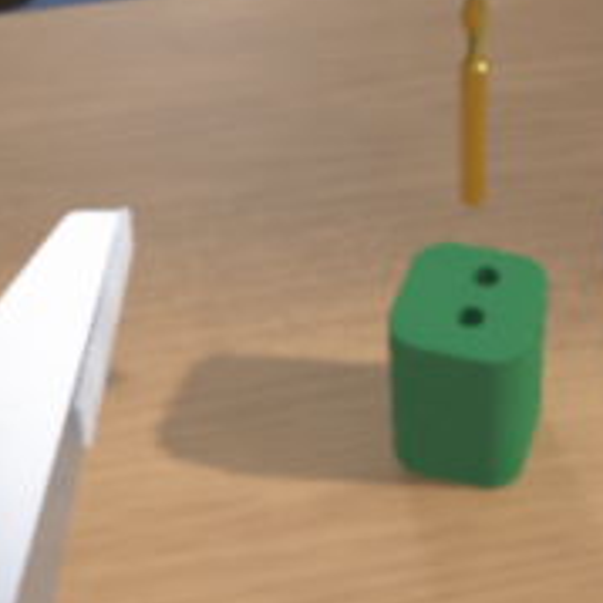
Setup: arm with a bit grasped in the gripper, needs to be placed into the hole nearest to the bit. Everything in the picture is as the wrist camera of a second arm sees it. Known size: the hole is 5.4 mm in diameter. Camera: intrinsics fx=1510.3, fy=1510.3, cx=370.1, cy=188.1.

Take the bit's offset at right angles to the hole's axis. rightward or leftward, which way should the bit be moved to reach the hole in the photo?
rightward

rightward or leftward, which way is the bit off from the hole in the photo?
leftward

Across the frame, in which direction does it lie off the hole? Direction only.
left
